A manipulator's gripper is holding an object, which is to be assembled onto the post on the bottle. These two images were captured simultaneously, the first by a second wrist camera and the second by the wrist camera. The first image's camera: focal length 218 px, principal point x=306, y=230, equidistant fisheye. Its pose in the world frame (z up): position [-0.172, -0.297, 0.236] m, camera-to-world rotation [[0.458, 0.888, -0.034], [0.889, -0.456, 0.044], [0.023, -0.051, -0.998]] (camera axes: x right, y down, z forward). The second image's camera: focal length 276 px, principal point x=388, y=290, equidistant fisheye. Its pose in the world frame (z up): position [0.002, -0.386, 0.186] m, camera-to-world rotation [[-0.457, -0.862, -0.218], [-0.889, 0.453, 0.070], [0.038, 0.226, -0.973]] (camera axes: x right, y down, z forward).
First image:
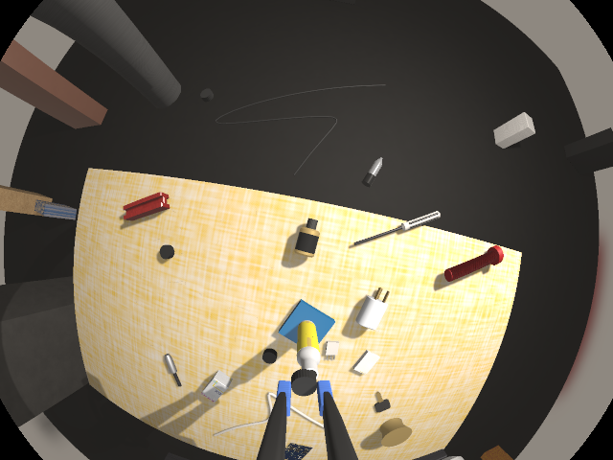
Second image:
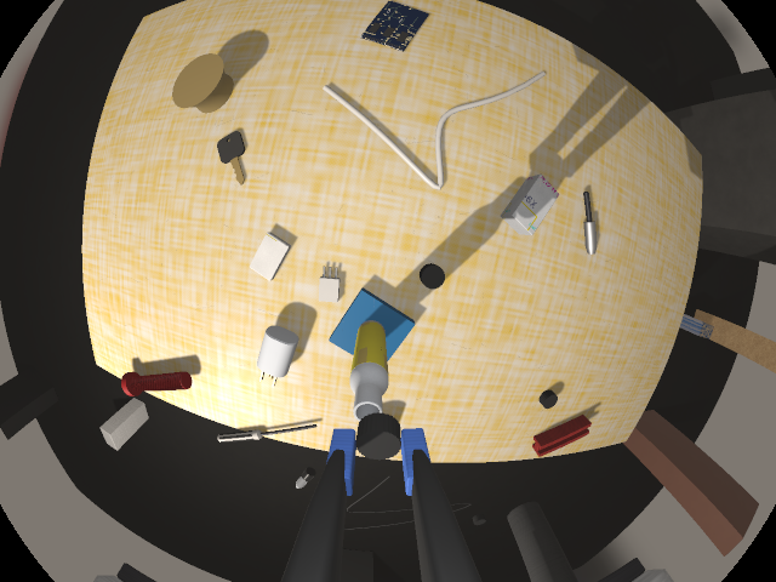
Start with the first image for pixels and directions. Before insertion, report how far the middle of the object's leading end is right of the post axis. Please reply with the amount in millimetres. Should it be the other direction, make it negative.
-5.2
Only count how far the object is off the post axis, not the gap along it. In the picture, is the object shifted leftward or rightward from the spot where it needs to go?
It's shifted leftward.
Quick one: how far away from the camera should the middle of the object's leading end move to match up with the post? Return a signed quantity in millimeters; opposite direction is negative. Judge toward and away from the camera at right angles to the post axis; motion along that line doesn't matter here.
2.5
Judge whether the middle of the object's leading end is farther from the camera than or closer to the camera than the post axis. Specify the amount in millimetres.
2.5 mm closer
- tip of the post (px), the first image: x=309, y=375
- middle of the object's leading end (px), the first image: x=303, y=378
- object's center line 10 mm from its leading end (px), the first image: x=304, y=385
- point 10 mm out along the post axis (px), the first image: x=310, y=381
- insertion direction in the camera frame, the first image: [-0.02, 0.05, 1.00]
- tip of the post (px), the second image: x=367, y=413
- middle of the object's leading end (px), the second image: x=379, y=428
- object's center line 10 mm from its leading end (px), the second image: x=378, y=443
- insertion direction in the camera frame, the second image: [-0.04, -0.23, 0.97]
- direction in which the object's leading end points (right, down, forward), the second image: [0.00, -0.26, 0.96]
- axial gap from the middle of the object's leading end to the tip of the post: 8.4 mm
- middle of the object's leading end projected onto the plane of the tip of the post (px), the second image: x=379, y=416
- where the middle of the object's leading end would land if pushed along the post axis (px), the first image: x=303, y=372
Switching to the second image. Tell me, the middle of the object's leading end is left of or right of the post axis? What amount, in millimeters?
5.4 mm right
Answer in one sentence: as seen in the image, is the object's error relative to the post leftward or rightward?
Its error is rightward.
